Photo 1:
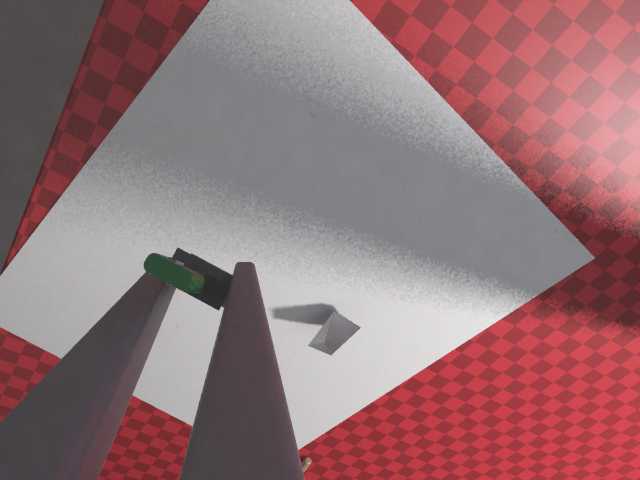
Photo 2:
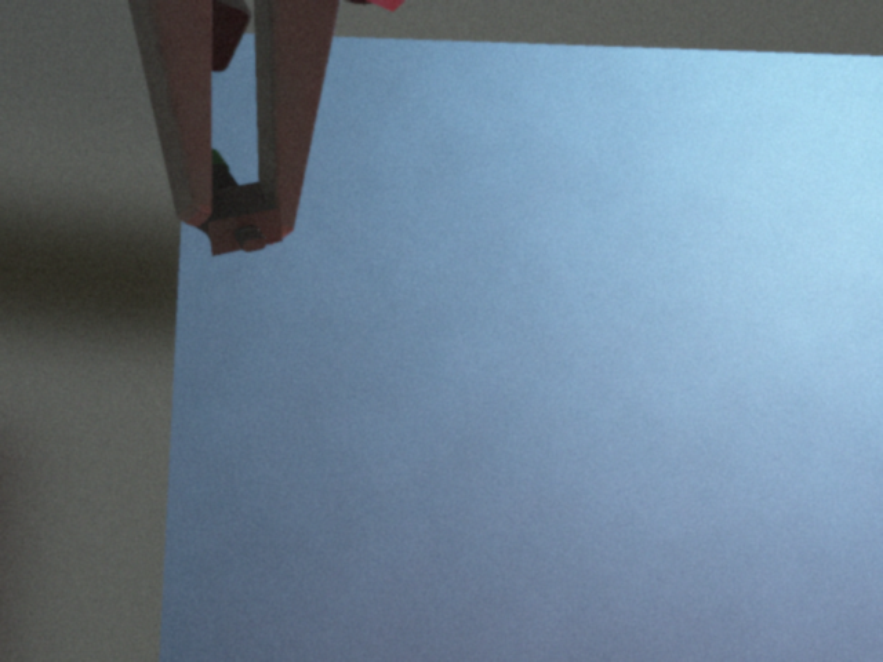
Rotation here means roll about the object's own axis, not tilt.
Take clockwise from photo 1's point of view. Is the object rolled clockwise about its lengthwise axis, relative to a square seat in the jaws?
Yes
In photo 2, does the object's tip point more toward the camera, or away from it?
Toward
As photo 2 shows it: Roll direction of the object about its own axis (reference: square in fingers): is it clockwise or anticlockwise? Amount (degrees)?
Anticlockwise, 28°
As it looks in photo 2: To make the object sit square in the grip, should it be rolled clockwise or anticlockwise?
Clockwise
